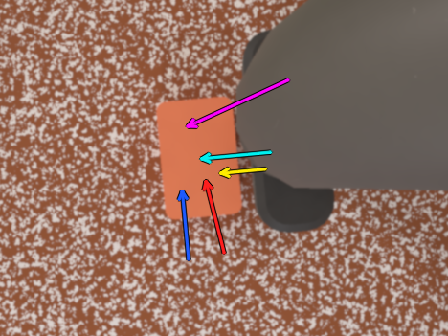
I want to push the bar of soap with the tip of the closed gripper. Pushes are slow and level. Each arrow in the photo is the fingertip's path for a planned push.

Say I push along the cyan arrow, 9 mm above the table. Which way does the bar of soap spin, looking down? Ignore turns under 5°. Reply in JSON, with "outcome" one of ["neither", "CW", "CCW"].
{"outcome": "neither"}
